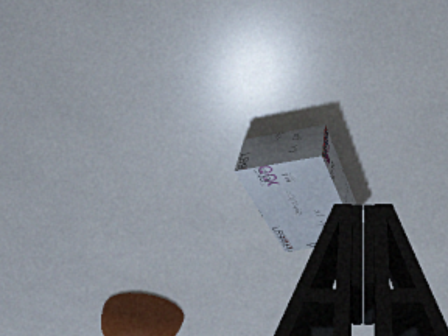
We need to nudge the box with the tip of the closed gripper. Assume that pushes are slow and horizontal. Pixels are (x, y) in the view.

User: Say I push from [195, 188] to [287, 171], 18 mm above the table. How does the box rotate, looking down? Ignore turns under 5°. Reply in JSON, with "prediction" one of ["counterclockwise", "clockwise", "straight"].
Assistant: {"prediction": "clockwise"}
